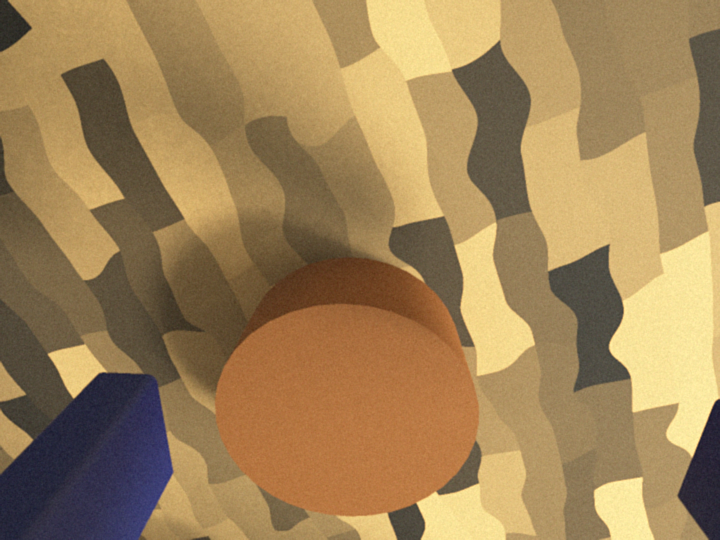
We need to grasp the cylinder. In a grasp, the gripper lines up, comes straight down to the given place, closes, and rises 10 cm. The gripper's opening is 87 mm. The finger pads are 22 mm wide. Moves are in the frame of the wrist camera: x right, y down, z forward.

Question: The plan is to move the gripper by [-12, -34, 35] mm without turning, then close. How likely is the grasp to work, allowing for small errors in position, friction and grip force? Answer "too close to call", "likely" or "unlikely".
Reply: unlikely
